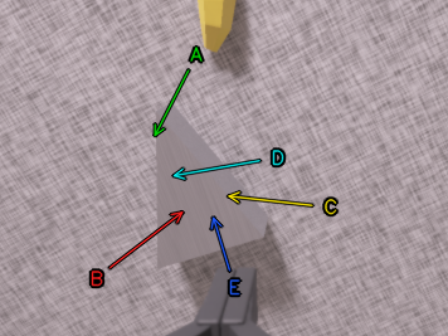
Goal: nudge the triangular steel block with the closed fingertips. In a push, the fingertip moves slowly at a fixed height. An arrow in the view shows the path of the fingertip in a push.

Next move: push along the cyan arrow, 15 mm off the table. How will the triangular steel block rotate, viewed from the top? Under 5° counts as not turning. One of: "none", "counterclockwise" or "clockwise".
counterclockwise
